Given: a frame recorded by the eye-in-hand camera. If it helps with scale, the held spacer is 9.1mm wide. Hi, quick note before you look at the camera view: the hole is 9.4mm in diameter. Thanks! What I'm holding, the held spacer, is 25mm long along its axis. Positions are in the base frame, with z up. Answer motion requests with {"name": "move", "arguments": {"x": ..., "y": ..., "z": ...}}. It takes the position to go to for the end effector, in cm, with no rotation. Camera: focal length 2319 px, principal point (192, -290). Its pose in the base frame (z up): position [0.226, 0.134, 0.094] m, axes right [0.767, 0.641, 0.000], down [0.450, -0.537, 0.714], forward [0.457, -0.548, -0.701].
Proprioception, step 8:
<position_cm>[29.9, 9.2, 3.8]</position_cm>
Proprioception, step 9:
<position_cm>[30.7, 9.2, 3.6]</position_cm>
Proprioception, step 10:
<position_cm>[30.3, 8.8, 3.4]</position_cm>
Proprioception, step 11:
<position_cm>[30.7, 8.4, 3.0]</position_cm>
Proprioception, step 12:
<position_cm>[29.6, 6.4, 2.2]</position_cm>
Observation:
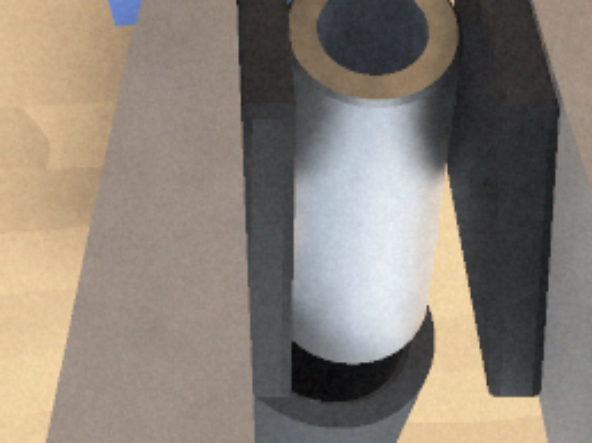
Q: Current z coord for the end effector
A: 2.2 cm

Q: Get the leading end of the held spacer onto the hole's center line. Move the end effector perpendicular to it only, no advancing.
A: {"name": "move", "arguments": {"x": 29.5, "y": 6.3, "z": 2.3}}

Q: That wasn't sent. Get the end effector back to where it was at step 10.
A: {"name": "move", "arguments": {"x": 30.3, "y": 8.8, "z": 3.4}}

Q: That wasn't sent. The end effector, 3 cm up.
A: {"name": "move", "arguments": {"x": 29.6, "y": 6.4, "z": 5.2}}
